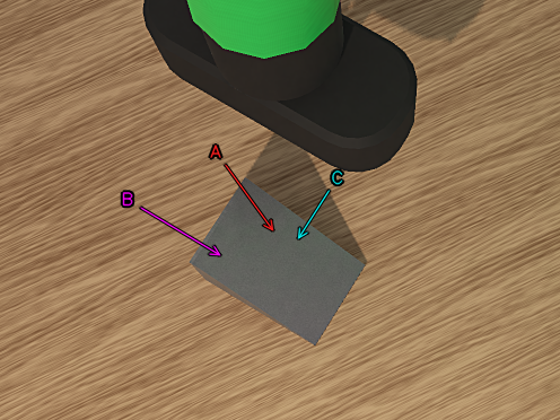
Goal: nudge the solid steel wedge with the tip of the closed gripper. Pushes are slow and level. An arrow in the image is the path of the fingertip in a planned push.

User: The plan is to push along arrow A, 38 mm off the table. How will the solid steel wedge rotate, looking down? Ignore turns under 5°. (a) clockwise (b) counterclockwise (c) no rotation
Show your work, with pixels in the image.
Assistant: The push goes from (225, 165) to (272, 229).
In the image, it goes mostly down.
The center of mass is at (266, 257). Projected to the push's height, it's at (261, 248).
The push's line passes right of the center of mass.
Pushing down, right of the center of mass, turns it clockwise.
Answer: a
